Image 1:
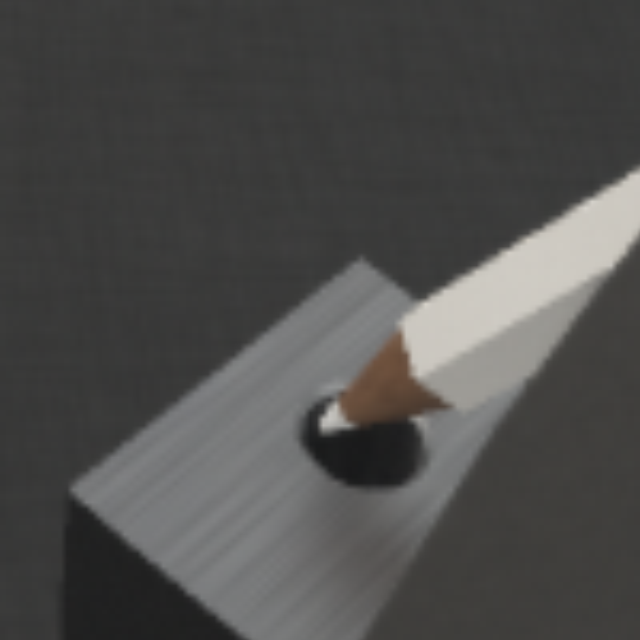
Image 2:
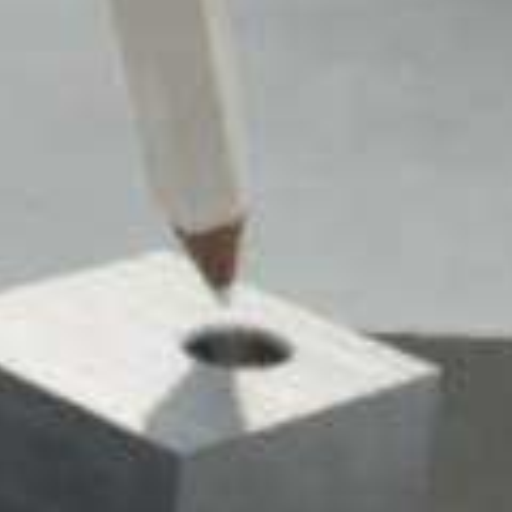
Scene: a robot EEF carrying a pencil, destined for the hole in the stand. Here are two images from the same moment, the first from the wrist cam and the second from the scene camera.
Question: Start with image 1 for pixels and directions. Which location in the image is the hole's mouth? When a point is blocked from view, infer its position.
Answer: [364, 434]
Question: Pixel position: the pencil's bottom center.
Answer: [323, 426]
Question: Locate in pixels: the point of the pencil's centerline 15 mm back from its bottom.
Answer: [450, 352]
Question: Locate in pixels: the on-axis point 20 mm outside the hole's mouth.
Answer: [404, 260]
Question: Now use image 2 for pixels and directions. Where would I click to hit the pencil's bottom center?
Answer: [224, 305]
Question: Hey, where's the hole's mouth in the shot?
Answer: [236, 346]
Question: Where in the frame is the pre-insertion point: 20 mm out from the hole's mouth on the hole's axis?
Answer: [256, 128]
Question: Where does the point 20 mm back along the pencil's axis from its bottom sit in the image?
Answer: [195, 152]
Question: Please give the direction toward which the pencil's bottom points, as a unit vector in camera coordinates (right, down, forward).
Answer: [0.14, 0.56, 0.81]
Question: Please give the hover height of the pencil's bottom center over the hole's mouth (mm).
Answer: 2
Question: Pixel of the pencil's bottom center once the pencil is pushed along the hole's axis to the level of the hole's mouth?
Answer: [222, 329]
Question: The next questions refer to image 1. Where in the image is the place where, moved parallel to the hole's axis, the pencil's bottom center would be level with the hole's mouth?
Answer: [319, 445]
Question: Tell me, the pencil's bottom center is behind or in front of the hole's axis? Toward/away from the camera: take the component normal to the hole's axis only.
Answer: in front
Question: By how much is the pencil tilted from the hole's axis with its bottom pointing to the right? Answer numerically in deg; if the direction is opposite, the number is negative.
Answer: -31
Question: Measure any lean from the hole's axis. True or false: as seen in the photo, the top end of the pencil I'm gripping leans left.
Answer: False
